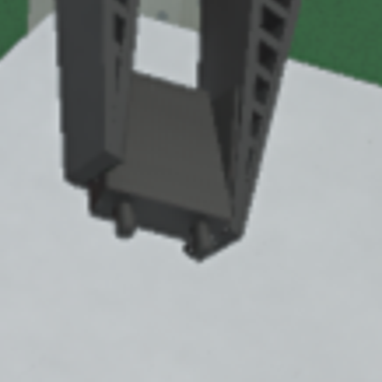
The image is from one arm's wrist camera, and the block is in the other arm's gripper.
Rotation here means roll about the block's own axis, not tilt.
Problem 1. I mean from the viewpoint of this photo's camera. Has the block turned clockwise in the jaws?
No
